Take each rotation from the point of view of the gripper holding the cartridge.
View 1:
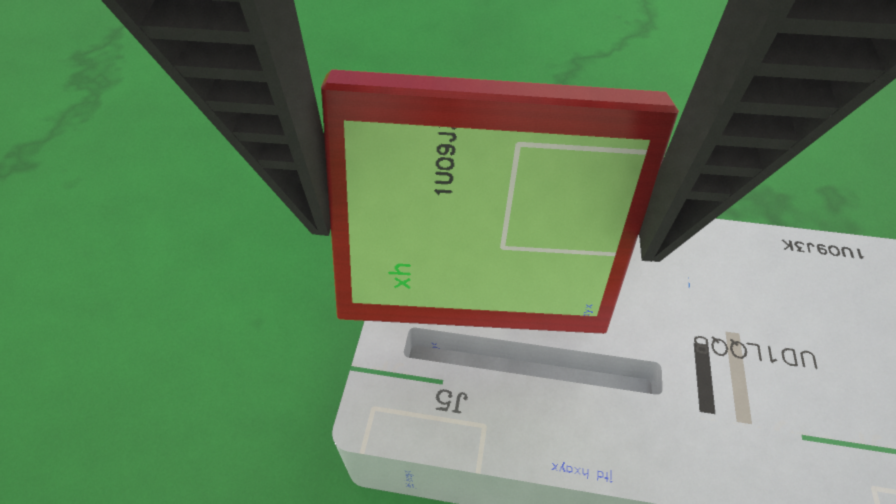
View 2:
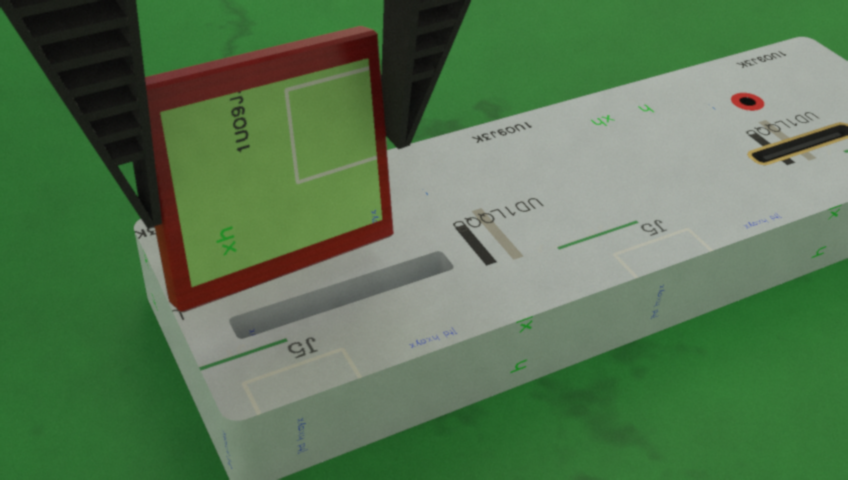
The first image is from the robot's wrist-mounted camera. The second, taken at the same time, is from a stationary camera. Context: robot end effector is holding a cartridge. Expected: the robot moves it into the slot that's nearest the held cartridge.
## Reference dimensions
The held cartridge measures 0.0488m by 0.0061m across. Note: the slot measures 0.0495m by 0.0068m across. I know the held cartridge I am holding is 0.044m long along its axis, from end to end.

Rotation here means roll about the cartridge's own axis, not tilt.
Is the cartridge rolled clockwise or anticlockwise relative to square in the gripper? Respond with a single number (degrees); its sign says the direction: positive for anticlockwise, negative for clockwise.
5
